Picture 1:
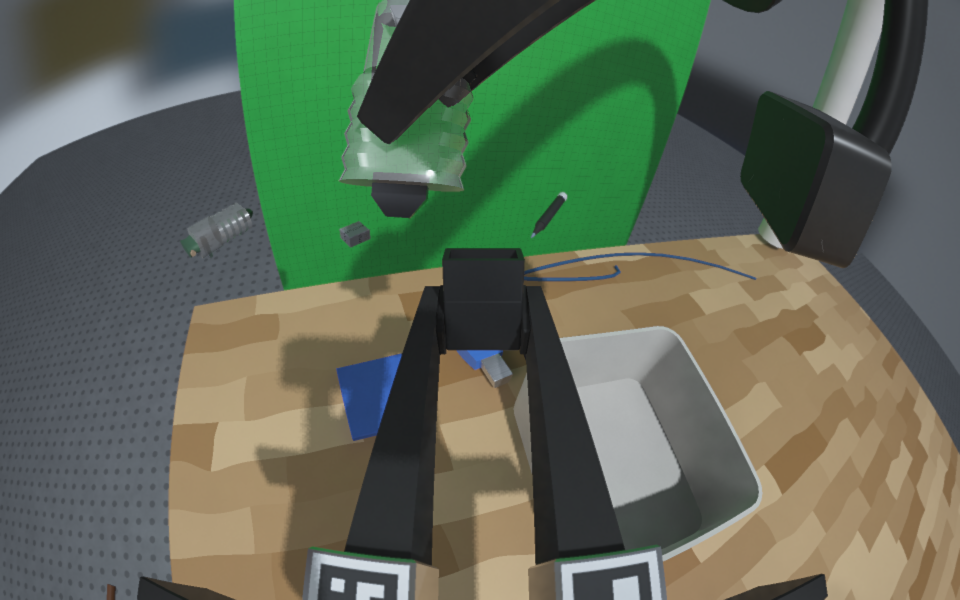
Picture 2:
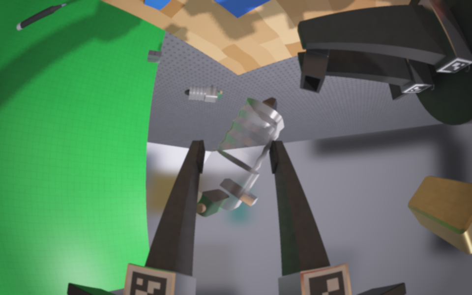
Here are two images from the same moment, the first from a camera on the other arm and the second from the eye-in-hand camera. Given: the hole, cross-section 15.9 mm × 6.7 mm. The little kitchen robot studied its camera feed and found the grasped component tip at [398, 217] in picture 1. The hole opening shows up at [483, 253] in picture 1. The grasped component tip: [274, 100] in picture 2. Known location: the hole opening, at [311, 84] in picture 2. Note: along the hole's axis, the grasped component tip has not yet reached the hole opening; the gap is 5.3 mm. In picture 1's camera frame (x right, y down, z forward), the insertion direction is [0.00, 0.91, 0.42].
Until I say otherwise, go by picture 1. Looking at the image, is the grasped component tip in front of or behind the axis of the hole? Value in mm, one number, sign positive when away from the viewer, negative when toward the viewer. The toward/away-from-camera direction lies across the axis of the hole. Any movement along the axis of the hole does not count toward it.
+20.1
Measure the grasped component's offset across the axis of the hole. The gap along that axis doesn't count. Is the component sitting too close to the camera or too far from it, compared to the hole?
Too far
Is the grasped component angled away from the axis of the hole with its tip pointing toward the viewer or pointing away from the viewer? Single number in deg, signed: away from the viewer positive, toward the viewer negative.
-14
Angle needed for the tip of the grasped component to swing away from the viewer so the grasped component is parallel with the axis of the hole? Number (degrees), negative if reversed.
+14
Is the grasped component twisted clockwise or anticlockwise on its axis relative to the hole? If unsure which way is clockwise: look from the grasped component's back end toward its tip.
Anticlockwise
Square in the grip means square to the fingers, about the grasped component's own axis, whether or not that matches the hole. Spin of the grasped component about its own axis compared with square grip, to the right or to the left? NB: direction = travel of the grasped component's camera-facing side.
Right
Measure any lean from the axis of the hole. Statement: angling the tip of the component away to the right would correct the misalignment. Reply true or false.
true
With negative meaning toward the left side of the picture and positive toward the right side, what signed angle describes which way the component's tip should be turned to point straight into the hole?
+7°
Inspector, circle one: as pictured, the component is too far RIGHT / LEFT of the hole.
Left
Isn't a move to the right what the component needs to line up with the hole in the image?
Yes
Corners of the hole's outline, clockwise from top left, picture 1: [450, 249], [515, 249], [518, 258], [448, 258]
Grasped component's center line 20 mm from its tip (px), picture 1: [405, 147]
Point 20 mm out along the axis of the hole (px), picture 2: [300, 128]
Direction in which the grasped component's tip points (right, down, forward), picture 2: [0.52, -0.85, -0.04]
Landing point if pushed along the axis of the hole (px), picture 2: [277, 91]
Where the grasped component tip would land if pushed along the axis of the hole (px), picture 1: [399, 235]
